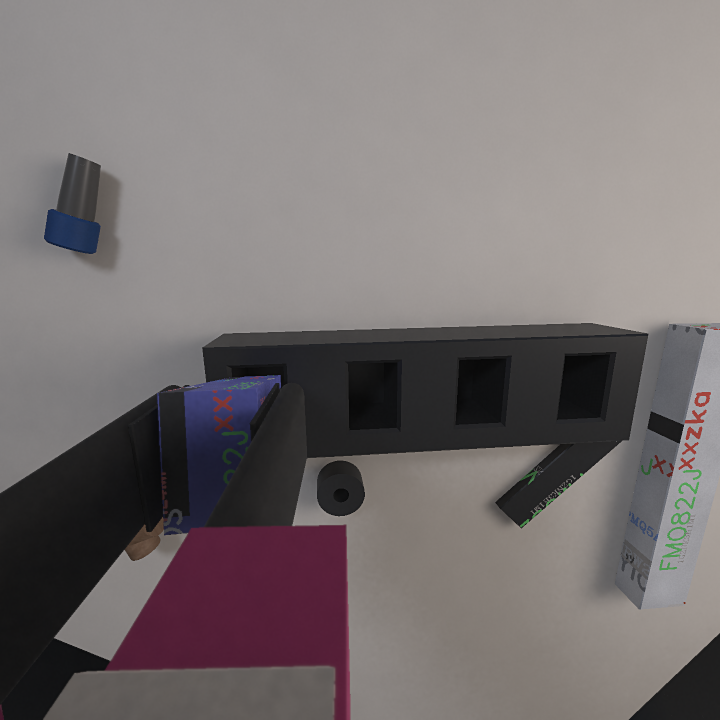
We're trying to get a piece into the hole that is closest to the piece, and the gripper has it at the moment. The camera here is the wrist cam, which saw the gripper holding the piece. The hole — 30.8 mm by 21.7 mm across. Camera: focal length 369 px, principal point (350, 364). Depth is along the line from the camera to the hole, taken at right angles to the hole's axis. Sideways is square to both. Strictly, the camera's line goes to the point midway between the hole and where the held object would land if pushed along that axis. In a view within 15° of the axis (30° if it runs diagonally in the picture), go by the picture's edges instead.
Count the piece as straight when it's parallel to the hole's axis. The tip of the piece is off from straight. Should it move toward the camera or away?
toward
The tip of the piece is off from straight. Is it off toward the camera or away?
away
